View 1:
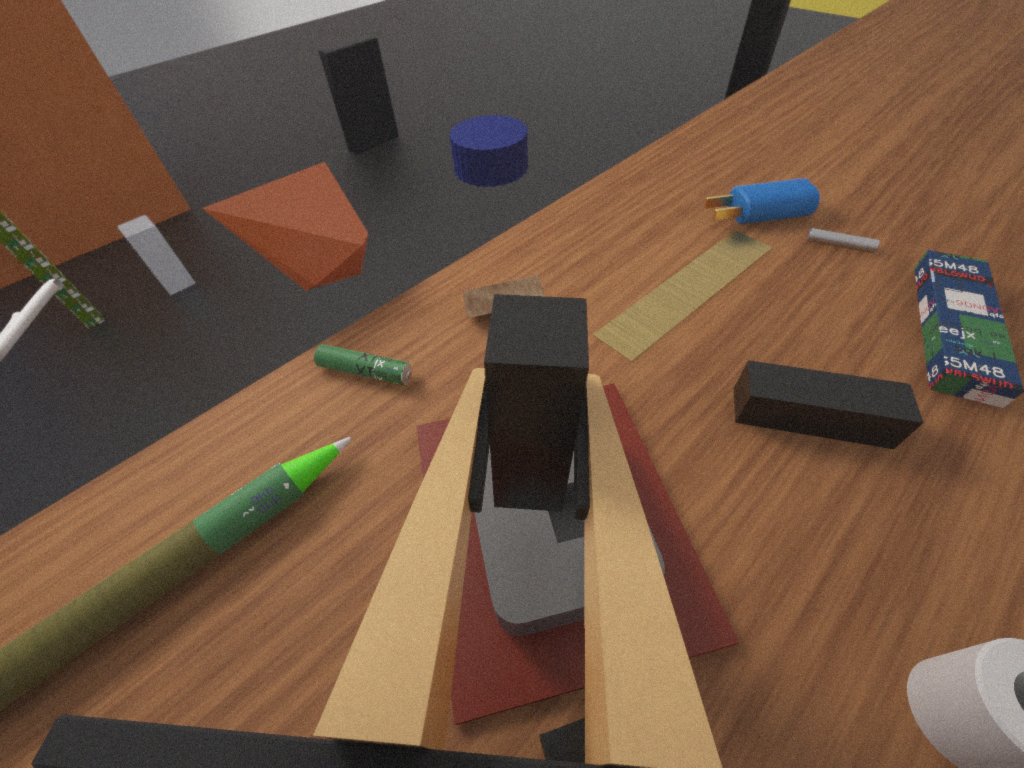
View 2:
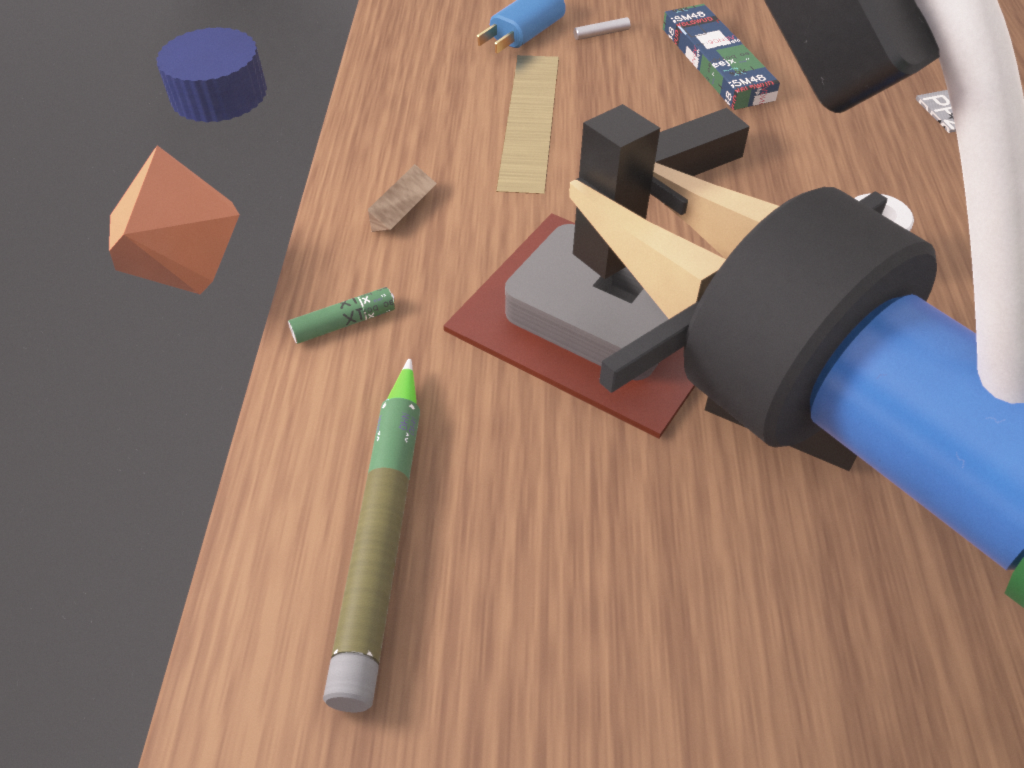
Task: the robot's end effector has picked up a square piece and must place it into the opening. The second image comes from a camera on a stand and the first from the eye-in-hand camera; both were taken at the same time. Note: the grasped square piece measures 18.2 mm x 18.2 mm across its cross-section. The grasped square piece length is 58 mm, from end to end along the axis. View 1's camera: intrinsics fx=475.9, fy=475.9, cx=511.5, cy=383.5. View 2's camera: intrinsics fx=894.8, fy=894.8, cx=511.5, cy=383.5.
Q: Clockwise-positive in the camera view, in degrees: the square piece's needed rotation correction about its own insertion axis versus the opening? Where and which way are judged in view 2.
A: -17.4°

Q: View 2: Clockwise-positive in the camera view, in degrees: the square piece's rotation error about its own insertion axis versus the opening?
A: 17.4°

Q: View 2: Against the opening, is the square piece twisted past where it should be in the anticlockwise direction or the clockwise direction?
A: clockwise

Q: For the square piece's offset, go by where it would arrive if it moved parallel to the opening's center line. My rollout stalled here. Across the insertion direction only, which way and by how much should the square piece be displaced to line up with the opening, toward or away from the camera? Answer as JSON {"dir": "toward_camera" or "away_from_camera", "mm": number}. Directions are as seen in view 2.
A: {"dir": "away_from_camera", "mm": 12.9}

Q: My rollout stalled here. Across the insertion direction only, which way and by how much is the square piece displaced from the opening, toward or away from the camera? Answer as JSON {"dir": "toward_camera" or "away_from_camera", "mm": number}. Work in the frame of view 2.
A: {"dir": "toward_camera", "mm": 12.9}

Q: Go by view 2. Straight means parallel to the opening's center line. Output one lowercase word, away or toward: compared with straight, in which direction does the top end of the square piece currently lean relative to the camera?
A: away

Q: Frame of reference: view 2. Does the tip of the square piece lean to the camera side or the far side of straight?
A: It leans to the camera side, by 2.1°.

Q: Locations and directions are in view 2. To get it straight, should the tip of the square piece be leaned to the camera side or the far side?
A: Lean it 2.1° to the far side.

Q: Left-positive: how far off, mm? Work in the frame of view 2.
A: 7.6 mm

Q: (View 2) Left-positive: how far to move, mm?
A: -7.6 mm

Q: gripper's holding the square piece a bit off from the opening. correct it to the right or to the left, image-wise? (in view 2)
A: to the right
